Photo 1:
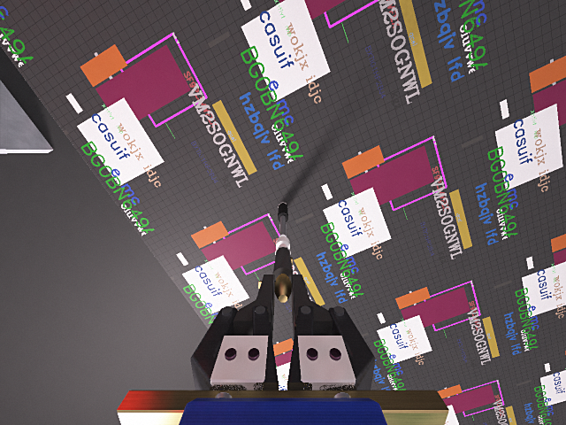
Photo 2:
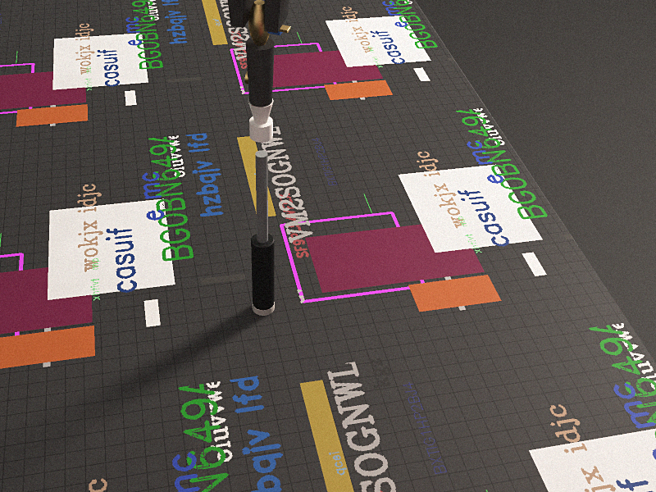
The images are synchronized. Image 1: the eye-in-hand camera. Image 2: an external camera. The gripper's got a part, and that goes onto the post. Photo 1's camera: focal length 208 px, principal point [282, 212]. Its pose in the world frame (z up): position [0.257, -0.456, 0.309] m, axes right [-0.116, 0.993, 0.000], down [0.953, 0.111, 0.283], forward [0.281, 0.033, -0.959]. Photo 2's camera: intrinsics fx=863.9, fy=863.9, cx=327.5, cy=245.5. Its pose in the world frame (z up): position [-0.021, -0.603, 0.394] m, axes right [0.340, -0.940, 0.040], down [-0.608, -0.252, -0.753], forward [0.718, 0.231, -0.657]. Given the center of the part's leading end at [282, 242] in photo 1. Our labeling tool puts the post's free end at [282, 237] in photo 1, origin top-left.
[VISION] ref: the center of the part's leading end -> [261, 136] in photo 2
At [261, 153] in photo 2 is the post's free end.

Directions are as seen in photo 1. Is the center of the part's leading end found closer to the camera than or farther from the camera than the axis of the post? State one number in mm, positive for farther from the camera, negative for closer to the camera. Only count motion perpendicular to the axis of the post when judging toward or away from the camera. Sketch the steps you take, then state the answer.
Photo 1: leading end at [282, 242], post at [282, 237]
Photo 2: leading end at [261, 136], post at [261, 153]
Let g be the gap along the axis, d the offset away from photo 1's camera, and s the offset to the right in photo 1
s ≈ 0.0 mm
In photo 1 it looks 4.6 mm out along the axis: 0.4 g + 0.92 d = 4.6
In photo 2 it looks 9.4 mm out along the axis: 0.82 g + 0.55 d + 0.17 s = 9.4
Solving: g = 11.4 mm, d = 0.0 mm
=> 0.0

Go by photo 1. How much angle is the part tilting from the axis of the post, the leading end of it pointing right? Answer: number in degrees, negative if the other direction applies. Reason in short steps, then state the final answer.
Leading end at [282, 242]
50 mm back along its center line: [282, 272]
If it were straight, that would be at [282, 272]
The difference has a component of 0.0 px left
At about 1.43 px/mm, that's 0.0 / 1.43 = 0.0 mm
Its tail end leans asin(0.0 / 50) = 0° that way
=> 0

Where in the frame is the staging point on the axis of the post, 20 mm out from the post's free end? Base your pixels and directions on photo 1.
[282, 246]

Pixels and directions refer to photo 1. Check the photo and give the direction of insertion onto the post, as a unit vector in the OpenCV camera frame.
[0.00, -0.28, 0.96]

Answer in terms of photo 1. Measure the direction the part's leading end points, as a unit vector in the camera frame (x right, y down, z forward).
[0.00, -0.28, 0.96]

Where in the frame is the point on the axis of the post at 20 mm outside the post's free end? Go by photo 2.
[261, 122]

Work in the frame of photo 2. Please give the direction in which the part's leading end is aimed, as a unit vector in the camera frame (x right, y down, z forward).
[-0.04, 0.75, 0.66]

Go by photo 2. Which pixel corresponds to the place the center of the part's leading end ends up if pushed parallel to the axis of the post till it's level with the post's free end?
[261, 153]

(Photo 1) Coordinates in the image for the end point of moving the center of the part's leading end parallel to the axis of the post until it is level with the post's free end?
[282, 237]
